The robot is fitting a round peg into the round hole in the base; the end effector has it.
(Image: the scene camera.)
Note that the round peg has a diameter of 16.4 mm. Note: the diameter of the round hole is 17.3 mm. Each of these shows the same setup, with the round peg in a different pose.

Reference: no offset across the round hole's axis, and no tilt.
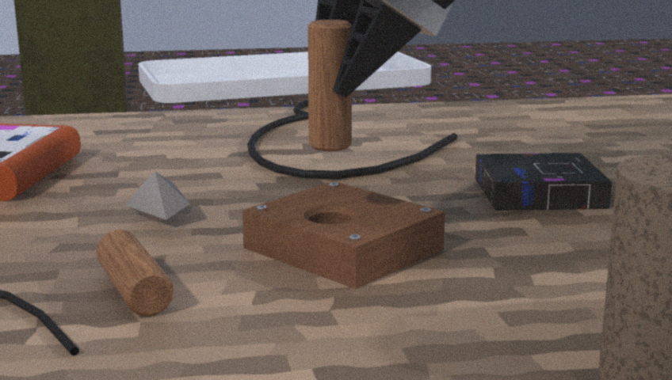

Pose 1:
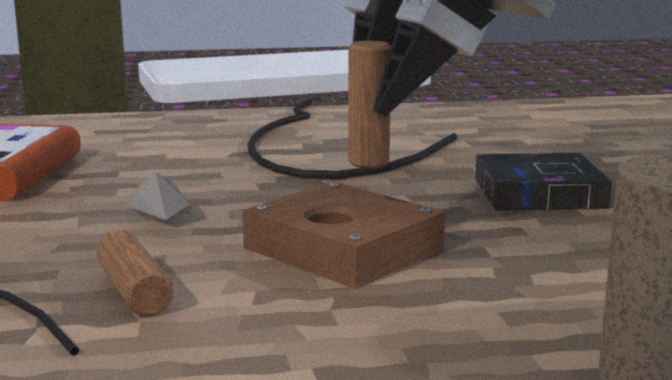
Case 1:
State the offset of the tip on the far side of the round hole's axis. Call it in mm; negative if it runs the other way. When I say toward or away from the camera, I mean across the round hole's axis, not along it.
+9.6
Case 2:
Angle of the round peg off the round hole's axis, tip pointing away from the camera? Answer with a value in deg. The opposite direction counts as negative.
0.0
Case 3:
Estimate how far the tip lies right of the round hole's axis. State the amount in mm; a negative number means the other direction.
+15.0

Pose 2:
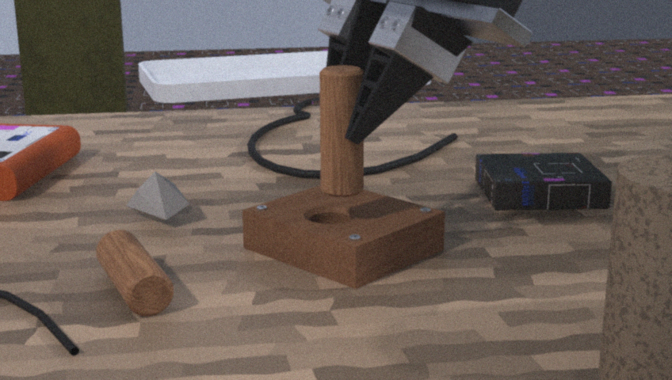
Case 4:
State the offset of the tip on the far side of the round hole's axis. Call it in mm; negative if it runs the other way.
-5.6
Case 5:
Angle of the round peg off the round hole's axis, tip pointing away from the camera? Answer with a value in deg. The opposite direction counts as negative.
0.0
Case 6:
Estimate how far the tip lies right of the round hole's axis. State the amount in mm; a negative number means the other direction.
+4.5

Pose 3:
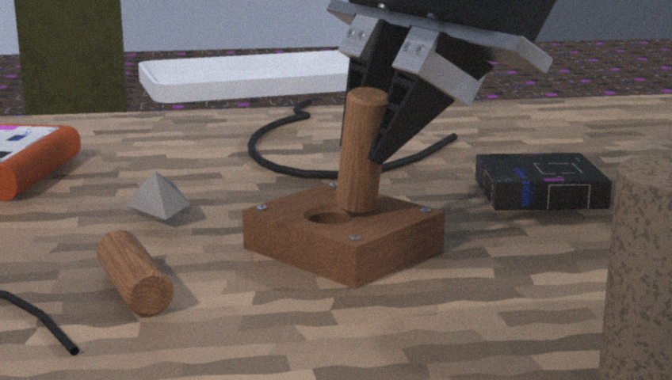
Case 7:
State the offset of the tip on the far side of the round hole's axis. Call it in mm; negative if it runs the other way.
+4.2
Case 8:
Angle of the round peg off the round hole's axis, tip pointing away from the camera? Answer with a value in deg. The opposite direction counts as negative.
+10.0
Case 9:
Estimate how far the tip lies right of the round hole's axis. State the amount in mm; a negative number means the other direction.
+9.9

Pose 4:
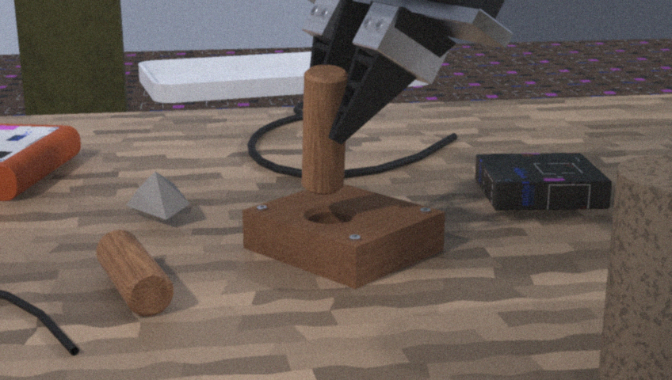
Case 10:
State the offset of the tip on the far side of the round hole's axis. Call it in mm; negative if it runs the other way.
+0.4
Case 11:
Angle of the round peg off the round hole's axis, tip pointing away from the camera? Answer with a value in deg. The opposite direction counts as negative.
+10.5
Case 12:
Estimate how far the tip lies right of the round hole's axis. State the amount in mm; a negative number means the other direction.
-3.0

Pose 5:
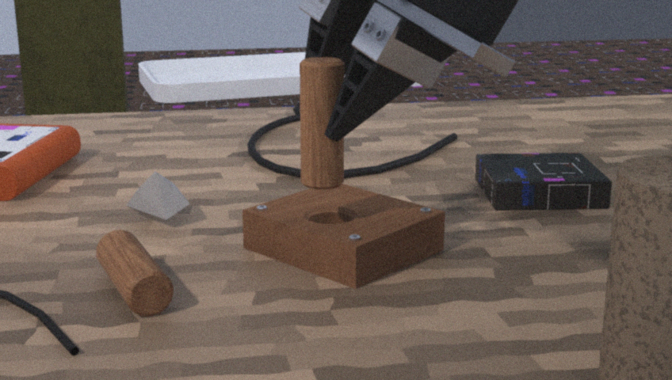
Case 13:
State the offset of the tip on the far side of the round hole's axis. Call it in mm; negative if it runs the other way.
-7.2
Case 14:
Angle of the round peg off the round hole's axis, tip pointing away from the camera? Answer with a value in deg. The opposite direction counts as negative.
-1.3
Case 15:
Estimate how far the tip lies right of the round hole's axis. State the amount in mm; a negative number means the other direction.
-3.0

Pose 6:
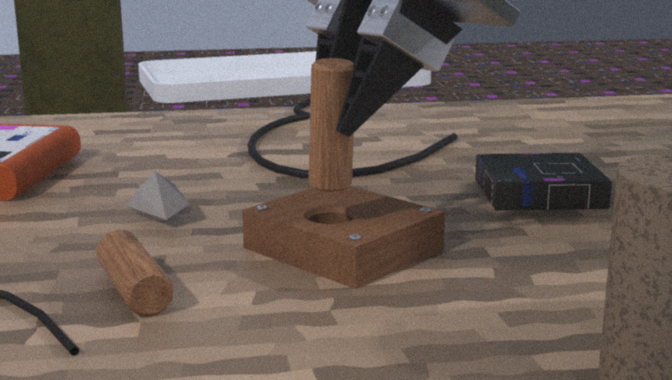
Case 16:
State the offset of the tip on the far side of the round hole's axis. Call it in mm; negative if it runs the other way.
-7.8
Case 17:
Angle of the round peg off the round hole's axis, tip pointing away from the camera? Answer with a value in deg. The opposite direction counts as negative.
+3.6
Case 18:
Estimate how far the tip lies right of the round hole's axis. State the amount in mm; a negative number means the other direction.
-0.1

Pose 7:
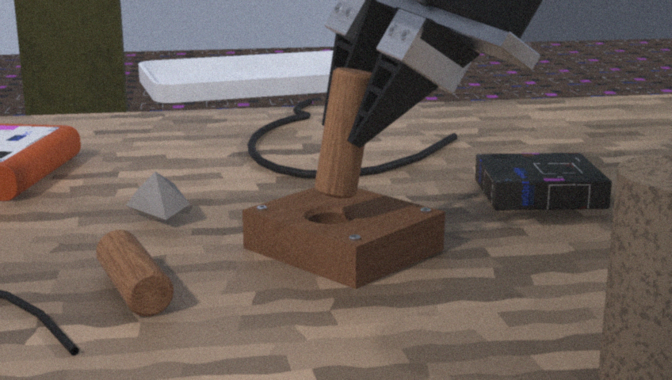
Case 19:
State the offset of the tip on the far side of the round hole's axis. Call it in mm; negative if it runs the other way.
-4.5
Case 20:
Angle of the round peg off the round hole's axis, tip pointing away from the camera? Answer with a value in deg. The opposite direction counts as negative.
-4.2
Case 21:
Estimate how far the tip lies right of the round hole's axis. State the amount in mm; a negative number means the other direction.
+1.7
